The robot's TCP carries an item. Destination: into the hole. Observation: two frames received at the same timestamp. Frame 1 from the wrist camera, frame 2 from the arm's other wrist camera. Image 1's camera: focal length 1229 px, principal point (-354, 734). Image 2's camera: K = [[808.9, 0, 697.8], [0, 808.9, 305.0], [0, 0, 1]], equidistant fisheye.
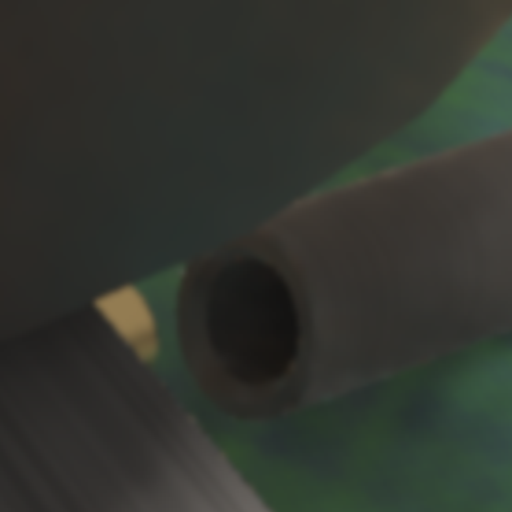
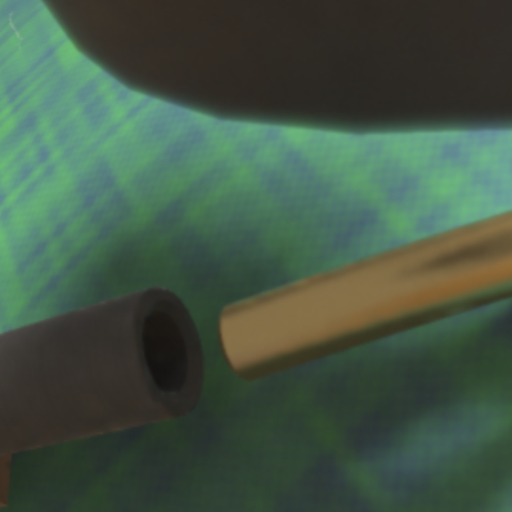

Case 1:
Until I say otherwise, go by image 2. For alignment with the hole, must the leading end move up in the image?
yes
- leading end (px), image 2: (233, 345)
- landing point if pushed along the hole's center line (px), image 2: (162, 362)
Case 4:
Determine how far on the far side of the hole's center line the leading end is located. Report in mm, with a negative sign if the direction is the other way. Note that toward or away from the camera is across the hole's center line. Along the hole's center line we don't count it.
-3.1
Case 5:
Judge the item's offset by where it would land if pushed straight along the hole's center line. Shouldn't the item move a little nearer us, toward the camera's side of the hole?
No
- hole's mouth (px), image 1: (240, 327)
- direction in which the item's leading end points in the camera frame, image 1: [0.87, -0.45, 0.21]
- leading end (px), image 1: (122, 328)
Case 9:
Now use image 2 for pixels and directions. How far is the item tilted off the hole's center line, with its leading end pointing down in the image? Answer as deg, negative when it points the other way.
5
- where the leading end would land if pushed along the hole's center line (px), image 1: (231, 290)
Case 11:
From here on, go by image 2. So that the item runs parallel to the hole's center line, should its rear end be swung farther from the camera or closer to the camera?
closer
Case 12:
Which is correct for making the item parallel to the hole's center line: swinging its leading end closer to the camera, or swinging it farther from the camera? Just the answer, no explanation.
farther
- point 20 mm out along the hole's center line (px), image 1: (50, 394)
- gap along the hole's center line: 11.6 mm
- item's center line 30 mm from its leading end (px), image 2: (450, 272)
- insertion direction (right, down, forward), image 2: [-0.97, 0.21, -0.08]
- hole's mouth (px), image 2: (171, 350)
